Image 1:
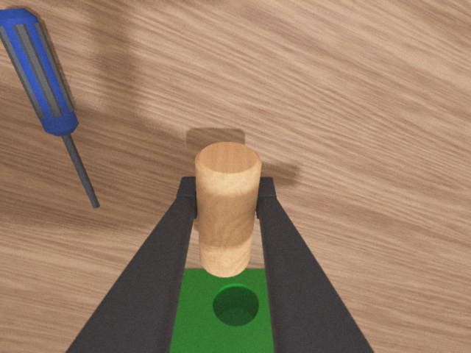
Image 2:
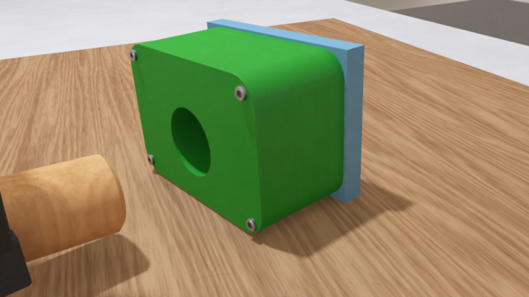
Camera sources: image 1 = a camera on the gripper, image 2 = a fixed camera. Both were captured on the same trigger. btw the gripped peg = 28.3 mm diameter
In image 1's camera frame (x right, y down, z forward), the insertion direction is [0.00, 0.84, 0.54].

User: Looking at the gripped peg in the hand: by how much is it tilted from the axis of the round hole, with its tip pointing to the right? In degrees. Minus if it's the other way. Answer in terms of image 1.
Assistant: -2

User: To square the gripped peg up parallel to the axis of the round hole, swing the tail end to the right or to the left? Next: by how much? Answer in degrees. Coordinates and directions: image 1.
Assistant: 2° left

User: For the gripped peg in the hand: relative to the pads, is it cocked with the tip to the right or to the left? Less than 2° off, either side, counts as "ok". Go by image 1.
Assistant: left

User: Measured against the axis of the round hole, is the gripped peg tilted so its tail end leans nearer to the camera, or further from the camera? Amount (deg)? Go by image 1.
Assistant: 4° nearer

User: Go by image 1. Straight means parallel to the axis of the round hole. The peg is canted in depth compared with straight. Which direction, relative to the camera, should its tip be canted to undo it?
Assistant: Toward the camera

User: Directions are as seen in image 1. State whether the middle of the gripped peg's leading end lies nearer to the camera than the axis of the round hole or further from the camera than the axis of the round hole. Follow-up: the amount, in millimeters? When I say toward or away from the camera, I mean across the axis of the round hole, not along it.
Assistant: 5.1 mm further

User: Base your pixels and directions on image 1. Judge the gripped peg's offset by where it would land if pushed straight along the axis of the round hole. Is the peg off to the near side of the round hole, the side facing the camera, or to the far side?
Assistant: far
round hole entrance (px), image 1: [235, 303]
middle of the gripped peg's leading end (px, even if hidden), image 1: [224, 257]
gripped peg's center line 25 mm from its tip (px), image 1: [225, 227]
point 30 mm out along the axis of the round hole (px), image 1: [236, 272]
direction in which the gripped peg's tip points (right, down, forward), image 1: [-0.05, 0.80, 0.60]
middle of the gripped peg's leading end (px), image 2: [111, 191]
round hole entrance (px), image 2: [190, 142]
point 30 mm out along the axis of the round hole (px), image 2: [119, 167]
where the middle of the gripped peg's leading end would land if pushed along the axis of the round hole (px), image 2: [200, 158]
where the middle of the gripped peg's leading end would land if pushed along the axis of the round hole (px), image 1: [225, 296]

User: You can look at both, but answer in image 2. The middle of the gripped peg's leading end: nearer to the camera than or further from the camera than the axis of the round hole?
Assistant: nearer

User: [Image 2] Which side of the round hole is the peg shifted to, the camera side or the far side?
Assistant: The camera side, 3.5 mm.
